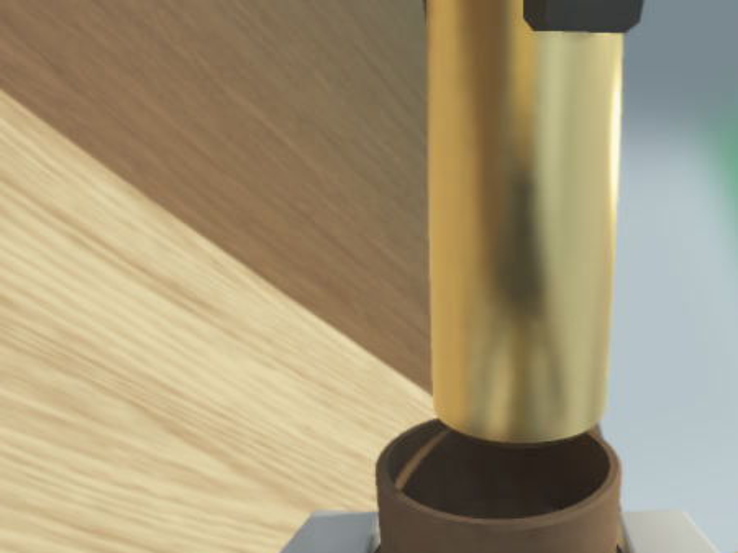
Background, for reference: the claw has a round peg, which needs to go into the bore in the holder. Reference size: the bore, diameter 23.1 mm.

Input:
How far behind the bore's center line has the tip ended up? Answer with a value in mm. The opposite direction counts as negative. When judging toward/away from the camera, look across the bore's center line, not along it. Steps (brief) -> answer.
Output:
Tip at [519, 413], bore at [498, 459]
Gap along the axis ≈ 2.5 mm
Pushed straight in, it lands at [519, 434]
Its miss has a component of 26.0 px away from the viewer
Scale that way ≈ 4.31 px/mm
Offset = 26.0 / 4.31 = 6.0 mm
So: 6.0
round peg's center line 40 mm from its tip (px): [524, 32]
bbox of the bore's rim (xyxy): [387, 413, 609, 518]
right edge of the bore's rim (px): [609, 460]
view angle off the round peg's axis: 64°
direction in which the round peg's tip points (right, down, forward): [-0.01, 0.93, 0.37]
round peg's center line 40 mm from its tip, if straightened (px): [522, 32]
